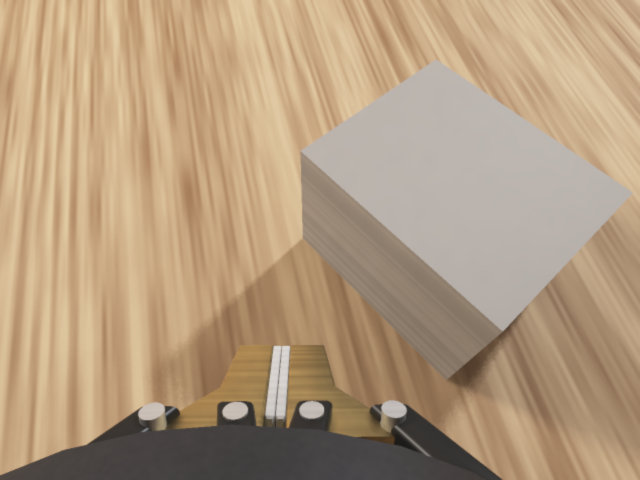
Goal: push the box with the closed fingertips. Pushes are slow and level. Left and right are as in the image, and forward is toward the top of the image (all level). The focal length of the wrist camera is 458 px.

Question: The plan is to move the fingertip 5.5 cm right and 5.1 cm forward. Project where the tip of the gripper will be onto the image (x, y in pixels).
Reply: (471, 200)

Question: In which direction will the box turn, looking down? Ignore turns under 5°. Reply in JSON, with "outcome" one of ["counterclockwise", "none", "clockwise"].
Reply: {"outcome": "counterclockwise"}

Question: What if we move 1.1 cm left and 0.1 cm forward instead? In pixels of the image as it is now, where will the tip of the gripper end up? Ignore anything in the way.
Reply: (237, 368)

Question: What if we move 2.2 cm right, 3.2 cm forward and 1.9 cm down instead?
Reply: (360, 285)

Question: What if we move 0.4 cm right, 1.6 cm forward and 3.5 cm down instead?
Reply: (300, 350)

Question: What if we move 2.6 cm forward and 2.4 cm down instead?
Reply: (289, 307)
